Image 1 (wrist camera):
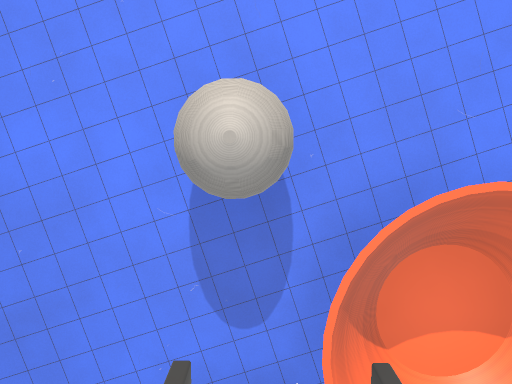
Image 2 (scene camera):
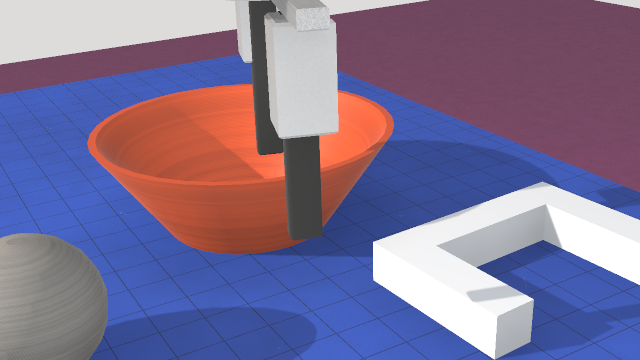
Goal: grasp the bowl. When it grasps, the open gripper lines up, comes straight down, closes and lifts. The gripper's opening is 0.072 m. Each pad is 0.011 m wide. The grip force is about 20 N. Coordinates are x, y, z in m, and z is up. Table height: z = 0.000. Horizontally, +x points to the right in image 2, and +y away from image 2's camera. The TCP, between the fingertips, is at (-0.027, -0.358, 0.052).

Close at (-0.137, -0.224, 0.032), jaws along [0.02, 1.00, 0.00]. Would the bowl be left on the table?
Yes
